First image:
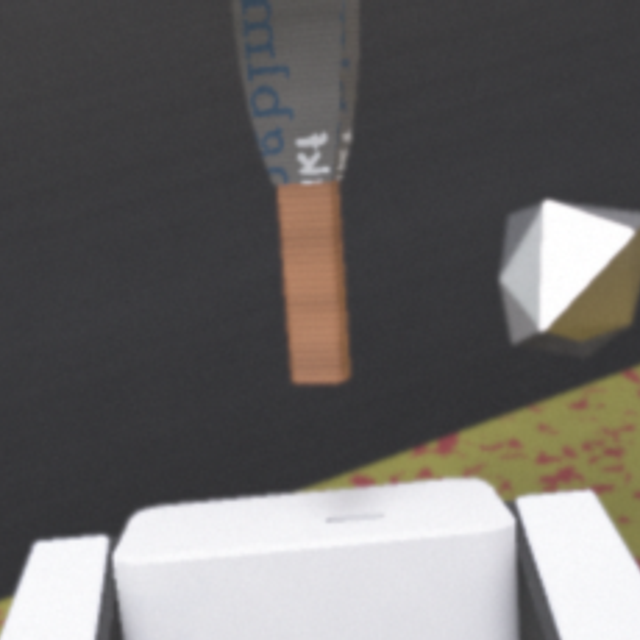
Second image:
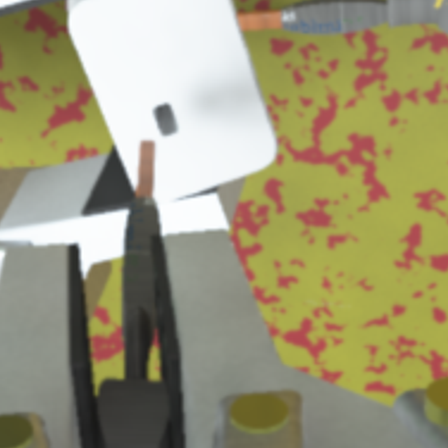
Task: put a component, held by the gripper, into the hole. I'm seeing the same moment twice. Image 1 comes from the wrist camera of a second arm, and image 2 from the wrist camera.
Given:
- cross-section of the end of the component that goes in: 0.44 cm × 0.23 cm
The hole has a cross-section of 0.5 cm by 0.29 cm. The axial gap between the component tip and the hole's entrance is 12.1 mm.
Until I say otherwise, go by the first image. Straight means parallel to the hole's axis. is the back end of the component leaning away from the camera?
no
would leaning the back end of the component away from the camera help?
yes
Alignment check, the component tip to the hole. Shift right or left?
Right
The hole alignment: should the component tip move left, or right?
Right
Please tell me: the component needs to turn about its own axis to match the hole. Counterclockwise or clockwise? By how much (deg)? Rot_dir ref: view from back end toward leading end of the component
Counterclockwise, 21°
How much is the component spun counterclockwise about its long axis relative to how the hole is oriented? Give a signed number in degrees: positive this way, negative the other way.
-21
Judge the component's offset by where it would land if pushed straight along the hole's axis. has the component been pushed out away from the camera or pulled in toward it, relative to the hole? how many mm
pulled in toward the camera, 3.0 mm
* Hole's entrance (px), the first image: [355, 518]
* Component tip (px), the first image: [320, 379]
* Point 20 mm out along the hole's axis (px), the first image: [336, 274]
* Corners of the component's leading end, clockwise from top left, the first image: [290, 382], [300, 376], [351, 376], [342, 382]
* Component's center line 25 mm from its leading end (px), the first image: [298, 42]
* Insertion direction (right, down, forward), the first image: [0.10, 0.95, 0.29]
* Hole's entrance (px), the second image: [165, 120]
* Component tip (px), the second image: [147, 153]
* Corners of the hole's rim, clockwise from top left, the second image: [150, 108], [169, 101], [181, 131], [161, 138]
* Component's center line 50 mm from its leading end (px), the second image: [135, 393]
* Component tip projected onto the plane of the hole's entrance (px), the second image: [141, 115]
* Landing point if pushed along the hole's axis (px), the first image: [333, 527]
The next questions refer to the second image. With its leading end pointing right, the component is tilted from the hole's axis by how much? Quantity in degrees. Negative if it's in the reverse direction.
5
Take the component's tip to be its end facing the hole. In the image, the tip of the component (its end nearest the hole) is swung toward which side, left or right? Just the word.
right
